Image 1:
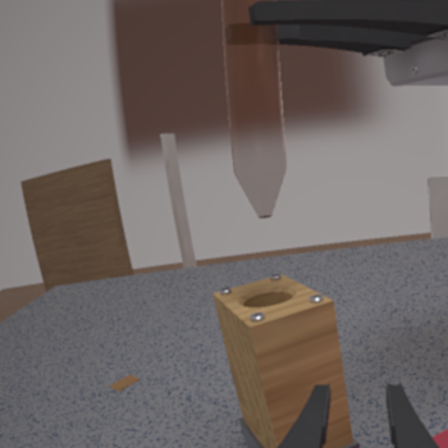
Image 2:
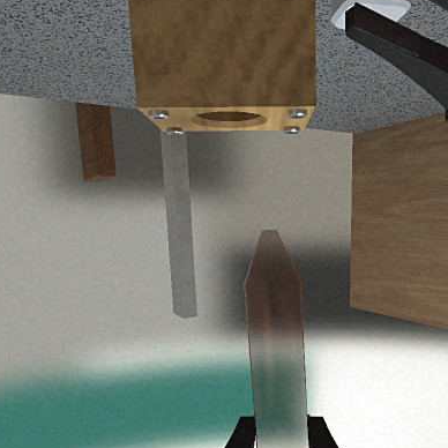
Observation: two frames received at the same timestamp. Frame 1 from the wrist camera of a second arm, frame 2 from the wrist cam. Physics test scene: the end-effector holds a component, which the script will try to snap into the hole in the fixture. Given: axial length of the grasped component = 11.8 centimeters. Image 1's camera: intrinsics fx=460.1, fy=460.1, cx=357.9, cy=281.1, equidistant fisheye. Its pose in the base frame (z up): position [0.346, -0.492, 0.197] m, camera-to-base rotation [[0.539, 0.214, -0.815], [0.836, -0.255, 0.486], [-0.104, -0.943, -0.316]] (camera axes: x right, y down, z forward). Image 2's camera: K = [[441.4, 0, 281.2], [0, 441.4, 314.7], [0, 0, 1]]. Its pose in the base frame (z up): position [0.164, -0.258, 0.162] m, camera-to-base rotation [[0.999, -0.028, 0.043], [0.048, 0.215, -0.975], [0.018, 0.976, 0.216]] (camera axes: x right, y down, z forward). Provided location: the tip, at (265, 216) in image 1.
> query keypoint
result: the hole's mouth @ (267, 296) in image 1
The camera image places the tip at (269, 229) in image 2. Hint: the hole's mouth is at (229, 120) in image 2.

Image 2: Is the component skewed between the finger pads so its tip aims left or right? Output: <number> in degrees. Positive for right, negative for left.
-3
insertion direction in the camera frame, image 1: [0.10, 0.94, 0.32]
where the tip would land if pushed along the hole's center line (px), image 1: (279, 303)

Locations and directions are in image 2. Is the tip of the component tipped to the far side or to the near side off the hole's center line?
far side
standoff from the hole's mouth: 39 mm
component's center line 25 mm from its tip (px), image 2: (273, 295)
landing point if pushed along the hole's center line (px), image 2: (266, 119)
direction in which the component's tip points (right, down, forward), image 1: [0.06, 0.94, 0.33]

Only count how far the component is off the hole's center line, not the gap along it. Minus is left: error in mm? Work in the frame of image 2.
13 mm

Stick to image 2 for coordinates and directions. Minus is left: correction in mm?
-13 mm
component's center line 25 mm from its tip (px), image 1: (259, 157)

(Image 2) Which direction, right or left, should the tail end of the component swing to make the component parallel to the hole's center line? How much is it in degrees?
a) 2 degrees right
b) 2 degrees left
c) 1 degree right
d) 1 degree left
b

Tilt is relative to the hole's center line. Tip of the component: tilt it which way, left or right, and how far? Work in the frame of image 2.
2° to the right
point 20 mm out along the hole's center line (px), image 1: (260, 254)
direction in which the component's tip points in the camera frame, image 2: [-0.06, -0.98, -0.19]
